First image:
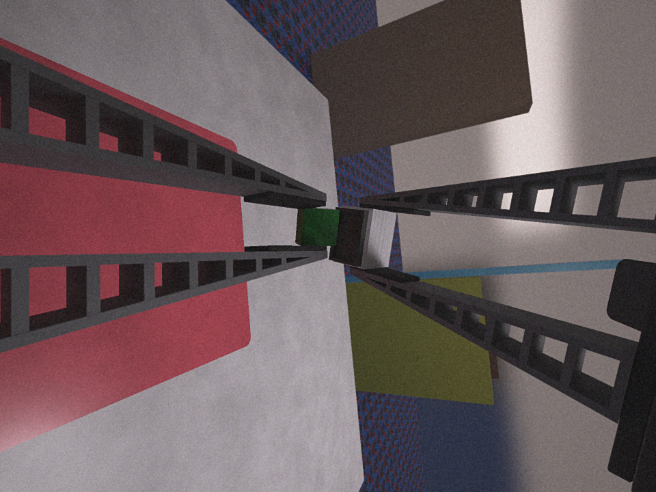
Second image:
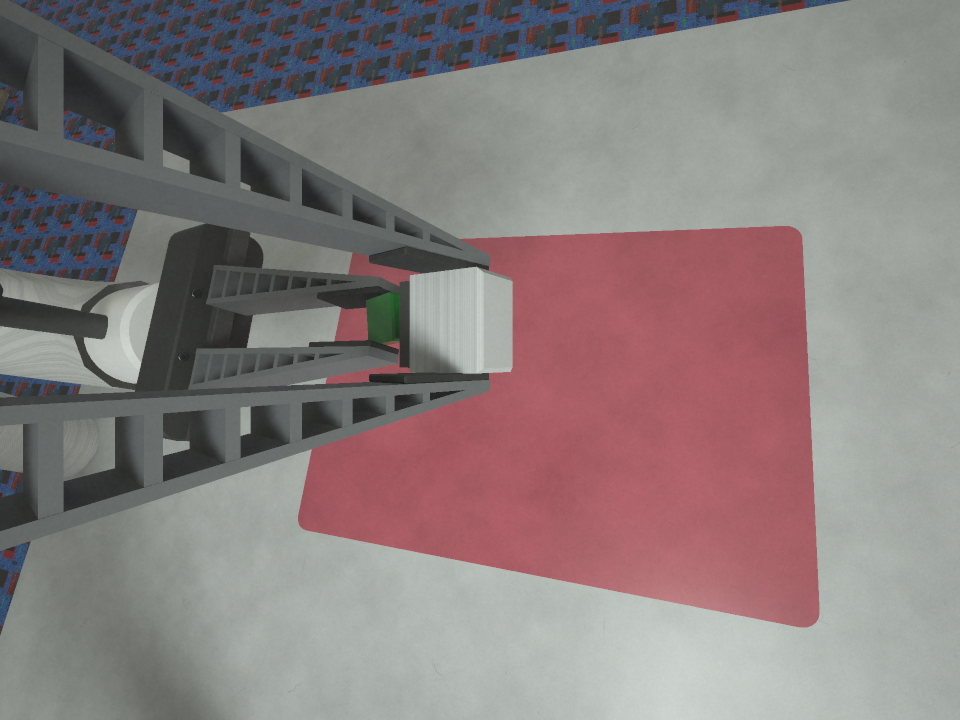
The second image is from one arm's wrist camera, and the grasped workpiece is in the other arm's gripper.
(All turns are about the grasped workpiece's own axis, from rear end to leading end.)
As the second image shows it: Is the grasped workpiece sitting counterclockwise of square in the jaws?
yes
